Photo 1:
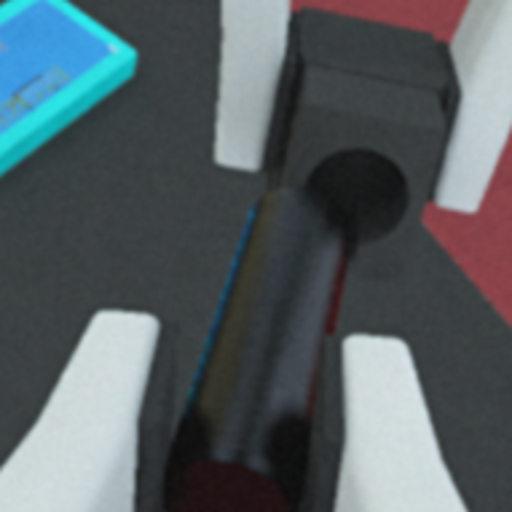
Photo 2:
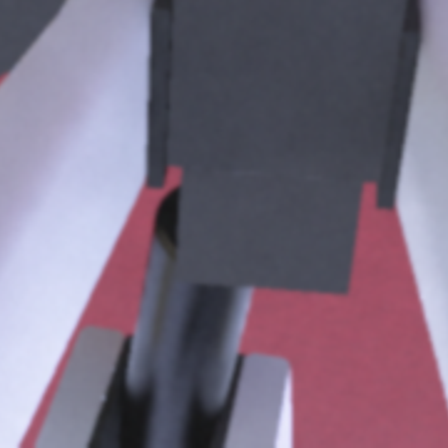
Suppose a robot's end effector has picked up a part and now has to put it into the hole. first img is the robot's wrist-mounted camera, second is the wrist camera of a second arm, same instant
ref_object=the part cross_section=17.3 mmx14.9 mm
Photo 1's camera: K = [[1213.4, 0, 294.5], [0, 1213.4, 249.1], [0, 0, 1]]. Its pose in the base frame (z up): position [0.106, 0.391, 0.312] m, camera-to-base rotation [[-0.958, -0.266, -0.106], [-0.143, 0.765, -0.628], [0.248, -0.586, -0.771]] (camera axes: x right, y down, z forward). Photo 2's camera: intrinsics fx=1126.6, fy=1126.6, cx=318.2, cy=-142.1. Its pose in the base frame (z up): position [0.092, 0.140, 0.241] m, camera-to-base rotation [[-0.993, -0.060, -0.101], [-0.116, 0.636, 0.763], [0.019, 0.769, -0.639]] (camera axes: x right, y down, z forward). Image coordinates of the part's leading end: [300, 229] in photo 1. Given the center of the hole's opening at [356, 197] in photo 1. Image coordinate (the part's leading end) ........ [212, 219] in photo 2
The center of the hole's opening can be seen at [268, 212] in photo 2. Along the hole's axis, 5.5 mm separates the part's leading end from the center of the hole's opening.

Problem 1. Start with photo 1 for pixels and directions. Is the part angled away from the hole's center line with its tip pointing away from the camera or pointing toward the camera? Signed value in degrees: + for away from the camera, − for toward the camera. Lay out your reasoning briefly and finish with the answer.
Tip at [300, 229]
50 mm back along its center line: [231, 486]
If it were straight, that would be at [293, 441]
The difference has a component of 49.6 px away from the camera
At about 7.9 px/mm, that's 49.6 / 7.9 = 6.3 mm
Its rear end leans asin(6.3 / 50) = 7° that way, so its tip points toward the camera
Answer: -7

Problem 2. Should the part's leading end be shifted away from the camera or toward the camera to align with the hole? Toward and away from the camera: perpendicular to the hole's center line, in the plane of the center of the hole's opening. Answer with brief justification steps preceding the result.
Photo 1: tip at [300, 229], hole at [356, 197]
Photo 2: tip at [212, 219], hole at [268, 212]
Let g be the gap along the axis, d the offset away from photo 1's camera, and s the offset to the right in photo 1
s ≈ -7.8 mm
In photo 1 it looks 3.9 mm out along the axis: 0.41 g + 0.91 d + 0.05 s = 3.9
In photo 2 it looks 1.5 mm out along the axis: 0.74 g - 0.66 d + 0.15 s = 1.5
Solving: g = 5.6 mm, d = 2.2 mm
Answer: Toward

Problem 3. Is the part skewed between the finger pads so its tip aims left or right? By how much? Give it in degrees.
Right, 7 degrees

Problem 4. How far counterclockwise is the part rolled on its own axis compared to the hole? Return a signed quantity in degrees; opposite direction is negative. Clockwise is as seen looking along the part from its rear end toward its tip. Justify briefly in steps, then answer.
Across its tip, its midline runs from [255, 218] to [345, 240]
Matched to the hole, that would run from [255, 217] to [345, 240]
So it's rolled about 1° counterclockwise
Answer: 1

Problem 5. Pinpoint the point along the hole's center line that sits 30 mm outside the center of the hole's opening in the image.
[362, 300]

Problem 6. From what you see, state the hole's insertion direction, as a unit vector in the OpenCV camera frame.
[0.02, -0.45, 0.89]

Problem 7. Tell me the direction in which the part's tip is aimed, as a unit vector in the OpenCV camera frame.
[0.15, -0.55, 0.82]

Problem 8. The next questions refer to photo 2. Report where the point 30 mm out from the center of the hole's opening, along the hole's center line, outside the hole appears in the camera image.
[252, 382]

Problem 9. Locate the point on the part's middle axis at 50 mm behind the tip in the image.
[168, 426]

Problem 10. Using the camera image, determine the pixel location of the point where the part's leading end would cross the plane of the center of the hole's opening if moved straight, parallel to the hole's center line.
[214, 186]

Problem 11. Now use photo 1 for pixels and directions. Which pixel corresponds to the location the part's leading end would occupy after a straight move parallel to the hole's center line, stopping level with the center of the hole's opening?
[301, 212]

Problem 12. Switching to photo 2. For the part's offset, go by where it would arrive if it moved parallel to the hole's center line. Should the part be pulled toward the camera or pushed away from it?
pulled

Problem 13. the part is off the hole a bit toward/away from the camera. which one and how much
away, 4.1 mm
